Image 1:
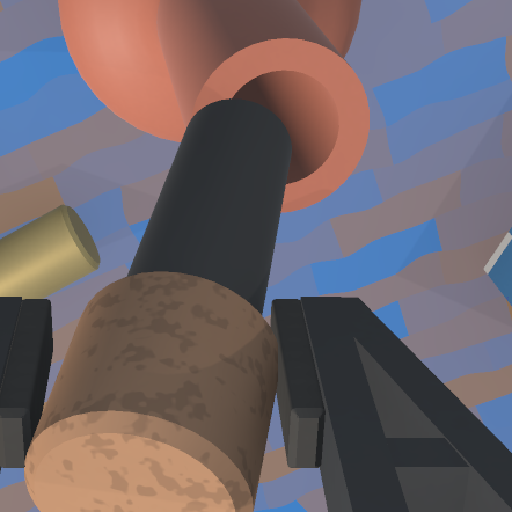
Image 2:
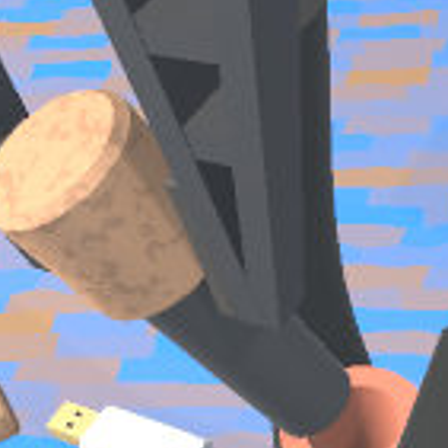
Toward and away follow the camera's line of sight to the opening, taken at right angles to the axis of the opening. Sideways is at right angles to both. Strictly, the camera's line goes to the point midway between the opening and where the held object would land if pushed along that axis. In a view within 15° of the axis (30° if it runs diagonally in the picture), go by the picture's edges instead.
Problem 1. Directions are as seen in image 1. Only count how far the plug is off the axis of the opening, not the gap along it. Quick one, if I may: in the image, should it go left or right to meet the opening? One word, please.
right
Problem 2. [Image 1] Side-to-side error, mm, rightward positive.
-4.4 mm
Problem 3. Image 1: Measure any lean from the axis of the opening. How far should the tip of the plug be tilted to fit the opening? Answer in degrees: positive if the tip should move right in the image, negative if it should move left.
-20°
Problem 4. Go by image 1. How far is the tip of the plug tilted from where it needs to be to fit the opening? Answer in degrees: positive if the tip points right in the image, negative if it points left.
+20°
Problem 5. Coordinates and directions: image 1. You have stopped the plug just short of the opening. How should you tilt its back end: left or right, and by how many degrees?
Right, 20°
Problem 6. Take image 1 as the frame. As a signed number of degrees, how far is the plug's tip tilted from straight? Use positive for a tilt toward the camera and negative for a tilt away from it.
+5°
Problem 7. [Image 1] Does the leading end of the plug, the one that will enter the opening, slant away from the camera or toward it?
toward
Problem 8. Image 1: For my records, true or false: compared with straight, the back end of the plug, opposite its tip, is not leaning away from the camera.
False
